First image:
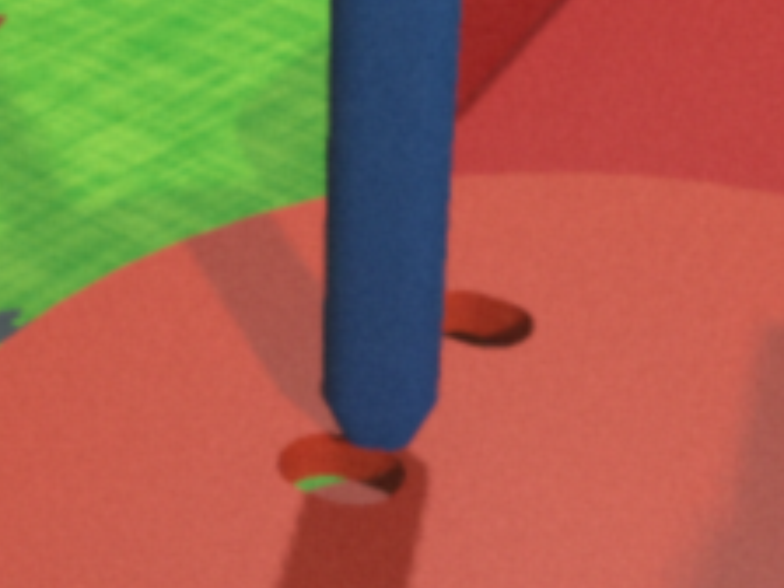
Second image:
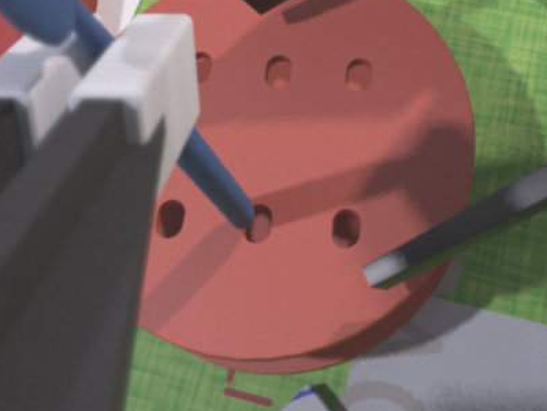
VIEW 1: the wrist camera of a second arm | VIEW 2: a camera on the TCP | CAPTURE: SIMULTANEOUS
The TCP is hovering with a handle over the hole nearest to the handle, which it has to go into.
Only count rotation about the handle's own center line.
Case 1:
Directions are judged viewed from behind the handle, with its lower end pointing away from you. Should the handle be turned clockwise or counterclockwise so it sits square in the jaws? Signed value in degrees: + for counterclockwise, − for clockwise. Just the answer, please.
-19
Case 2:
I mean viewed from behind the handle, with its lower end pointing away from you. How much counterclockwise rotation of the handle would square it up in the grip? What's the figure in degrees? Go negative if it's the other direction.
-19
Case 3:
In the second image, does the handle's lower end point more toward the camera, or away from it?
Away
